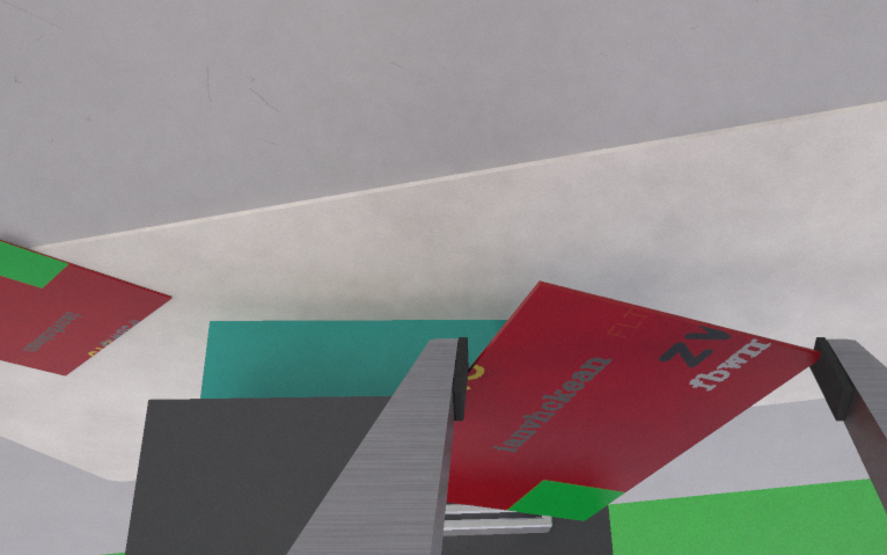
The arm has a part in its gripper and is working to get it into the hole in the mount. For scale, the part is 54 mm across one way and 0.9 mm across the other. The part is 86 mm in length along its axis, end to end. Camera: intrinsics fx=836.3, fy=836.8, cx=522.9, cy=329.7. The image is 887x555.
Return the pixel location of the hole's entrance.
[435, 517]
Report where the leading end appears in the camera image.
[483, 505]
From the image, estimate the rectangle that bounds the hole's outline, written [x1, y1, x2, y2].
[327, 510, 539, 523]
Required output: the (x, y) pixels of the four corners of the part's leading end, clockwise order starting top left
[378, 489], [578, 517], [579, 520], [378, 493]
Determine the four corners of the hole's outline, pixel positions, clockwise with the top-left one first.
[328, 517], [539, 510], [539, 517], [327, 523]
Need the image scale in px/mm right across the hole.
4.0
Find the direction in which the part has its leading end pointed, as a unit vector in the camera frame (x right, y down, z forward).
[-0.42, 0.50, 0.76]
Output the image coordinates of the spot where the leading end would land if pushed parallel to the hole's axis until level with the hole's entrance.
[479, 522]
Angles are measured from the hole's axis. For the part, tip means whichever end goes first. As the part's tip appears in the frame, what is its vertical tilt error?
Tip tilted down
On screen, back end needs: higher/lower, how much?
Lower, 6°
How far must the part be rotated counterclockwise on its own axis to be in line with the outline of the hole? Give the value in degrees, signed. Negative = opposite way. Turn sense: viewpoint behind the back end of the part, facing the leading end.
3
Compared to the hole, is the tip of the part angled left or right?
Left.
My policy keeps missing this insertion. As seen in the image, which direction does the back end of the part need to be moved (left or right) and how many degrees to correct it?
Left, 19 degrees
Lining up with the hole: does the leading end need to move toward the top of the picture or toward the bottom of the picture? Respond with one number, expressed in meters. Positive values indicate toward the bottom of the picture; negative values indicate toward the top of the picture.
-0.0011
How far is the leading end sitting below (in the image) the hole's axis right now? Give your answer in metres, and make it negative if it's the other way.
0.0011
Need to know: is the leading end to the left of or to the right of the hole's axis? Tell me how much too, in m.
Right, 0.0113 m
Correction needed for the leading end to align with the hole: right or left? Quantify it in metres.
Left, 0.0113 m
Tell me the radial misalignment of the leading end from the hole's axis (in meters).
0.0114 m
